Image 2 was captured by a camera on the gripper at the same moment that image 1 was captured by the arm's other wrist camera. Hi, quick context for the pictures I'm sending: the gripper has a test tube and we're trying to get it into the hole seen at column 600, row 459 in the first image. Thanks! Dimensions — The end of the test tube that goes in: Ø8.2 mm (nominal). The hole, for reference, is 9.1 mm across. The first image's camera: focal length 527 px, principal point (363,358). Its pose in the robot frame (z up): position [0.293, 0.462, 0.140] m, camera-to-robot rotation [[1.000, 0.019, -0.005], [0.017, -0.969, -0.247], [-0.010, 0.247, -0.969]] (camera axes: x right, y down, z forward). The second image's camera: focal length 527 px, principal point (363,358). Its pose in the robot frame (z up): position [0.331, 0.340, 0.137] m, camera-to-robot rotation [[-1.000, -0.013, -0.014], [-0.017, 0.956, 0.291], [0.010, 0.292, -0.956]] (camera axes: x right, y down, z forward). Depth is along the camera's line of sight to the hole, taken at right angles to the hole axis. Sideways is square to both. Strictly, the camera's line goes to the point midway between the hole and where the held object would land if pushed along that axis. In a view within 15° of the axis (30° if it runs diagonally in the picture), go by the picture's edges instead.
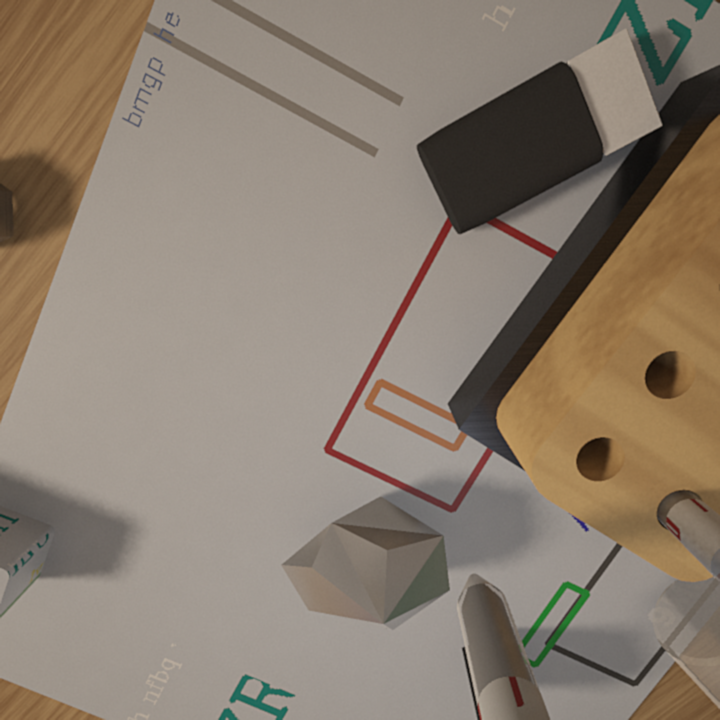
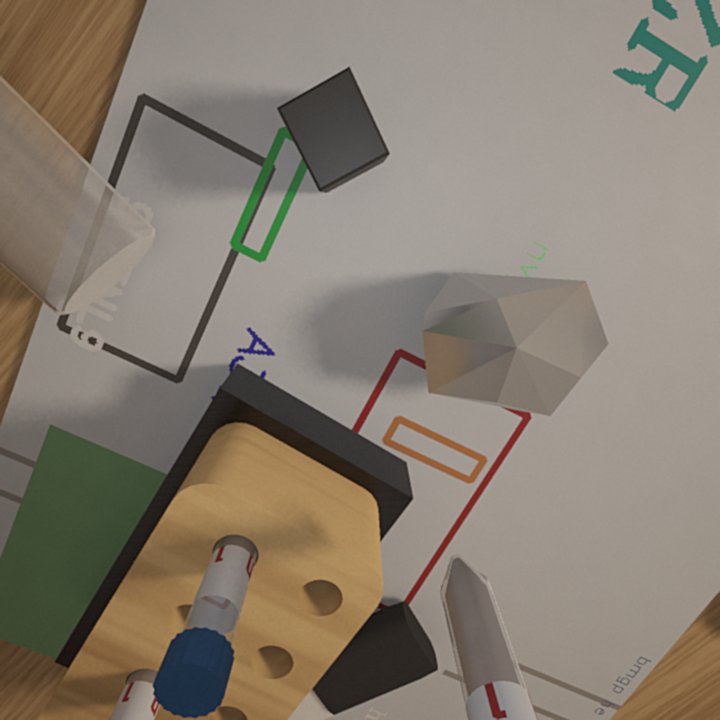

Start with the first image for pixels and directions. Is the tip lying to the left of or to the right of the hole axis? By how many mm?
30.7 mm left
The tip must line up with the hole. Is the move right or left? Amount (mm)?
30.7 mm right
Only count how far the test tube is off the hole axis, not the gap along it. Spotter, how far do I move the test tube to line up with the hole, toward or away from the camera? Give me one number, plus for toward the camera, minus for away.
+2.5 mm
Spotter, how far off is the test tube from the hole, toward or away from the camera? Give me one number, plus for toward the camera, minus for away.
-2.5 mm
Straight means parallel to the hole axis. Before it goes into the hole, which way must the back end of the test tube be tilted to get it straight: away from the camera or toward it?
The back end must be tilted 3° away from the camera.
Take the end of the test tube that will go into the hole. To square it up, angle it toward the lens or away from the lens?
Toward the lens
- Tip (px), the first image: (474,578)
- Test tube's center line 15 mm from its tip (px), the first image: (491,639)
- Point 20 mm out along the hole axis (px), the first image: (656,516)
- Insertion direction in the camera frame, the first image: [0.01, -0.25, 0.97]
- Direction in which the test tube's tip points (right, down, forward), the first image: [0.03, -0.19, 0.98]
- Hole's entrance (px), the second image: (320,598)
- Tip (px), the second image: (456,558)
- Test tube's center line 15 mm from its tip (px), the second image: (476,629)
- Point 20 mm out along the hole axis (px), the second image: (312,684)
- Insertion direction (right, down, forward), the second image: [-0.01, -0.29, 0.96]
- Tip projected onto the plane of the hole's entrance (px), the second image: (446,521)
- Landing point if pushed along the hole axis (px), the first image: (463,542)
